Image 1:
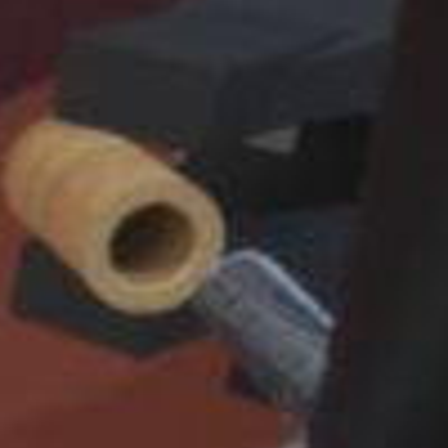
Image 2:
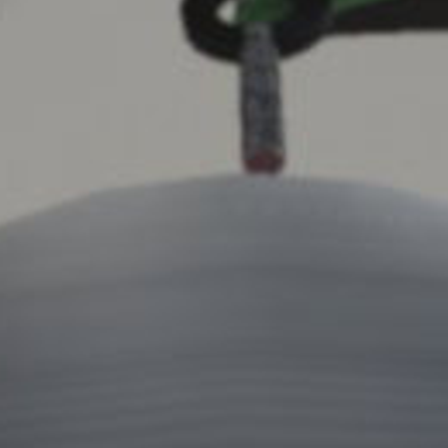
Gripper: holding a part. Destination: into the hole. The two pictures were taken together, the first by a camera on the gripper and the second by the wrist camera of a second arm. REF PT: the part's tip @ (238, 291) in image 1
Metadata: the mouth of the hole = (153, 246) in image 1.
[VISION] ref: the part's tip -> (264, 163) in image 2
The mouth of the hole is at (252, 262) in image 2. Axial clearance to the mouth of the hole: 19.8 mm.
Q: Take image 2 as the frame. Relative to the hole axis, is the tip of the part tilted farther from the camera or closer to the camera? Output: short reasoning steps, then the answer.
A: Tip at (264, 163)
30 mm back along its center line: (258, 53)
If it were straight, that would be at (269, 50)
The difference has a component of 2.9 px farther from the camera
At about 3.75 px/mm, that's 2.9 / 3.75 = 0.8 mm
Its back end leans asin(0.8 / 30) = 2° that way, so its tip points closer to the camera
=> Closer
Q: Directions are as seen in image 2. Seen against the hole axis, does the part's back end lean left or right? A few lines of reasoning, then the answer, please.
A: Tip at (264, 163)
30 mm back along its center line: (258, 53)
If it were straight, that would be at (269, 50)
The difference has a component of 10.5 px left
At about 5.08 px/mm, that's 10.5 / 5.08 = 2.1 mm
Its back end leans asin(2.1 / 30) = 4° that way, so its tip points right
=> Left
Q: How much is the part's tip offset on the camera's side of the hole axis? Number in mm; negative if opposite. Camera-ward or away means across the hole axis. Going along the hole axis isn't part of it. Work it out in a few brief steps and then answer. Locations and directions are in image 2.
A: Image 2: tip at (264, 163), hole at (252, 262)
Image 1: tip at (238, 291), hole at (153, 246)
Let g be the gap along the axis, d the offset away from image 2's camera, and s the offset to the right in image 2
s ≈ 1.0 mm
In image 2 it looks 17.3 mm out along the axis: 0.83 g - 0.56 d = 17.3
In image 1 it looks -1.7 mm across the axis (down is positive): 0.58 d - 0.82 s = -1.7
Solving: g = 19.8 mm, d = -1.5 mm
=> 1.5
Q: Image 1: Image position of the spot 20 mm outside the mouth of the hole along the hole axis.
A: (220, 302)
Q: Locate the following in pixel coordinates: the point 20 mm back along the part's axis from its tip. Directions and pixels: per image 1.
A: (313, 373)
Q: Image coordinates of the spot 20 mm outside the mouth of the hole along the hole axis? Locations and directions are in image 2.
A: (257, 168)
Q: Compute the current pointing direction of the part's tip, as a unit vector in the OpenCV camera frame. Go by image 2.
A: [0.03, 0.89, -0.46]
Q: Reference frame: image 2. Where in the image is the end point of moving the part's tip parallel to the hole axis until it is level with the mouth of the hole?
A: (259, 257)
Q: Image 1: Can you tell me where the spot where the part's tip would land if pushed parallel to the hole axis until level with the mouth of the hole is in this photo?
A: (170, 237)
